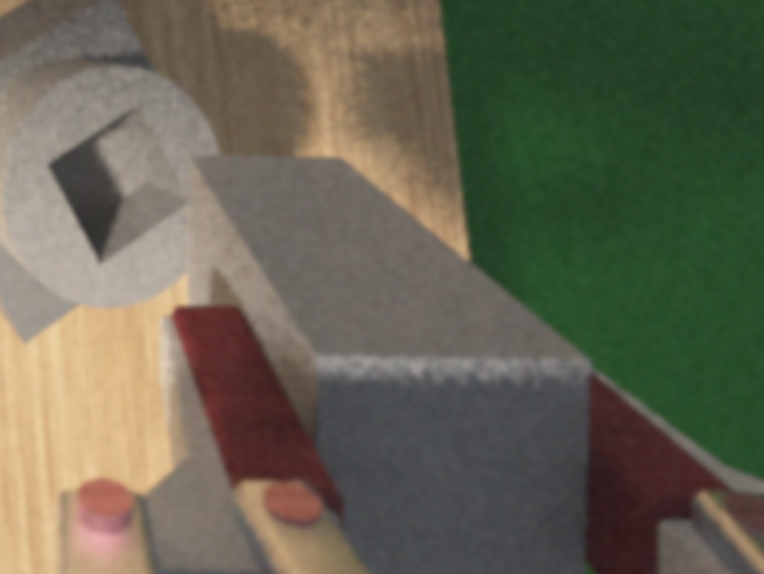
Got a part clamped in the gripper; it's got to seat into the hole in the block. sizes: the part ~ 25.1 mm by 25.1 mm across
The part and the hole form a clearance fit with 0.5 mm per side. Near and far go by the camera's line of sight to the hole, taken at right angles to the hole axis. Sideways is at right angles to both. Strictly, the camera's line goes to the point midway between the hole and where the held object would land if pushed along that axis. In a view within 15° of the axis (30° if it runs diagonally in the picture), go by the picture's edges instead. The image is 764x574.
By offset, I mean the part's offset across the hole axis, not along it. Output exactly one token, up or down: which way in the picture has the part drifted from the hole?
up
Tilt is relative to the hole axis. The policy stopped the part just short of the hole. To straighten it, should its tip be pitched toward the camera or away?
Its tip should be pitched toward the camera.
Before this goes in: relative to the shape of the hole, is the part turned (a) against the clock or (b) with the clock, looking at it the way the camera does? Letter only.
b
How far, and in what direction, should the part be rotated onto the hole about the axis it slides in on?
28 degrees counterclockwise
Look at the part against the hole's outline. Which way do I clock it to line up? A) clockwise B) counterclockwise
B
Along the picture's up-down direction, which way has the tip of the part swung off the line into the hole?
Upward
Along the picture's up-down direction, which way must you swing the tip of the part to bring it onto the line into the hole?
Downward
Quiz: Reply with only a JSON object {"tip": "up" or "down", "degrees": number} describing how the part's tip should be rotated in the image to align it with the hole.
{"tip": "down", "degrees": 14}
